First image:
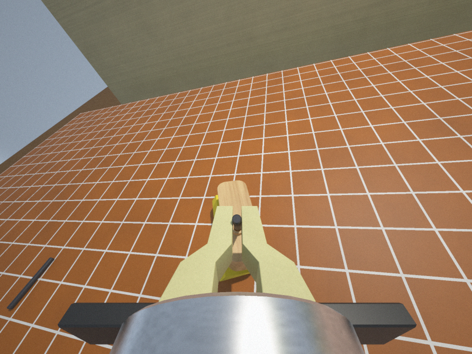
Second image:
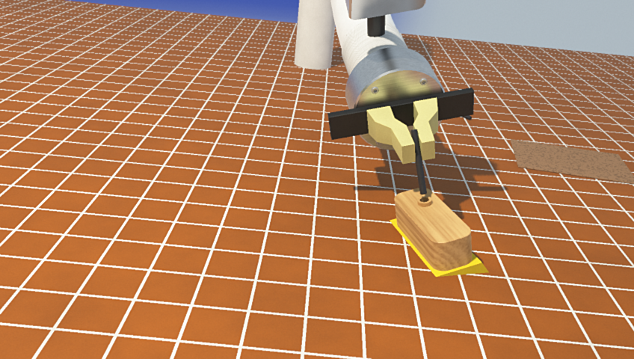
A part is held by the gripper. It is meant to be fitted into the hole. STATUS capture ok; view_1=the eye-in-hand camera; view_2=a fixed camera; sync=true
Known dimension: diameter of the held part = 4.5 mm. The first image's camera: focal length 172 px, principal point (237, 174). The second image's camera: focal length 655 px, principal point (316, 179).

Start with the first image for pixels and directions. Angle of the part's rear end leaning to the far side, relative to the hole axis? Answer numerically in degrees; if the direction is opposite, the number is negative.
-22.4
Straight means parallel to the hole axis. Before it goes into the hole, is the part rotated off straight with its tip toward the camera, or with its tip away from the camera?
It's rotated with its tip away from the camera.
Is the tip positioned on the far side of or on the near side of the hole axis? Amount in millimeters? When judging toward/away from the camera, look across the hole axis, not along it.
2 mm to the near side
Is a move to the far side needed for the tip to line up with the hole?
yes
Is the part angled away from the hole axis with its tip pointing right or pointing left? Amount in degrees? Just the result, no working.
0.7° right
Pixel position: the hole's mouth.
(237, 227)
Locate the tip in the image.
(237, 227)
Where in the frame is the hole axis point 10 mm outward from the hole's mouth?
(237, 220)
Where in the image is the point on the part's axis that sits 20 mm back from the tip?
(237, 224)
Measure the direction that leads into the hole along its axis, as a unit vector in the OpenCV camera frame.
[0.00, 0.70, 0.72]
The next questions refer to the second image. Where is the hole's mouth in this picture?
(424, 199)
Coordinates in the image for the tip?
(423, 194)
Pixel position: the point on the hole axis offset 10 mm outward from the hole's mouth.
(423, 186)
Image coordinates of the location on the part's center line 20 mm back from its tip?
(419, 164)
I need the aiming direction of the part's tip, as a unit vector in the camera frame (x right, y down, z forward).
[0.16, 0.98, 0.08]
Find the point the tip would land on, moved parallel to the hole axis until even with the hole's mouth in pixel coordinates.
(423, 198)
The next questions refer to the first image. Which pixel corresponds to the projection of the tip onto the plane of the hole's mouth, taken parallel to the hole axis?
(237, 229)
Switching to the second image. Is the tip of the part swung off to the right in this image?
Yes.
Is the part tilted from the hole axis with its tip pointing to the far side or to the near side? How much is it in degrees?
22.1° to the near side
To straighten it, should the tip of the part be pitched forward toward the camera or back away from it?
The tip should be pitched back away from the camera.
